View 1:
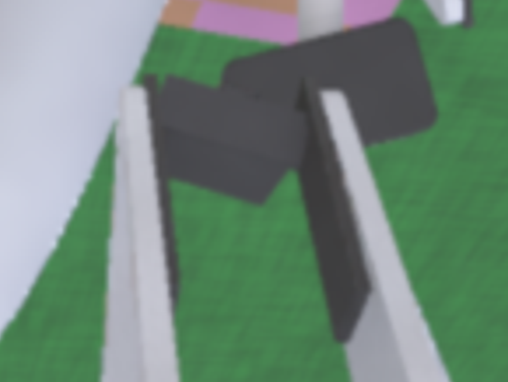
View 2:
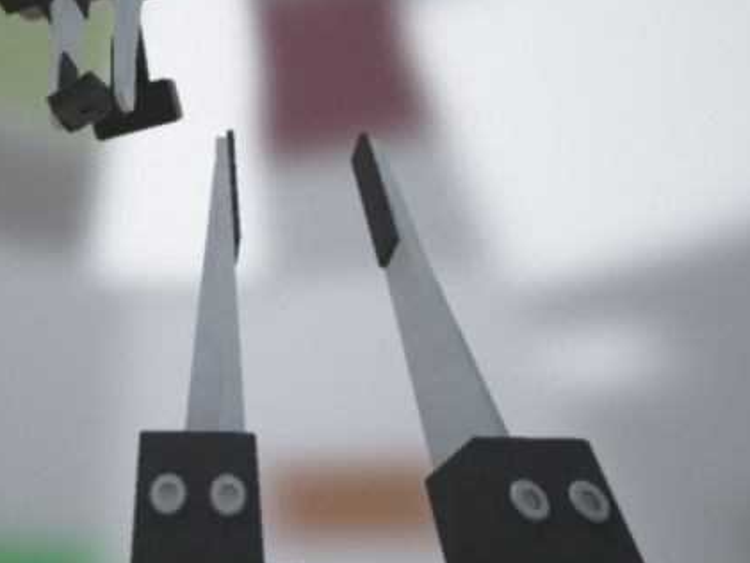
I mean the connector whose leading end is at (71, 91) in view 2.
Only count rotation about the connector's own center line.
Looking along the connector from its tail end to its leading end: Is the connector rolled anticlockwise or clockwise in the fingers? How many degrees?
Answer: Clockwise, 17 deg
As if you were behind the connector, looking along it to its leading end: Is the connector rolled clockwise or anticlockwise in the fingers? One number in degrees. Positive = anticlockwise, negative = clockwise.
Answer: -17
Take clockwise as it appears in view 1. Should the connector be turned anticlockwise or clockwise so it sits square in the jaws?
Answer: Anticlockwise
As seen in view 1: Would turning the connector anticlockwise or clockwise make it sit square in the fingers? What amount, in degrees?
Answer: Anticlockwise, 17 deg
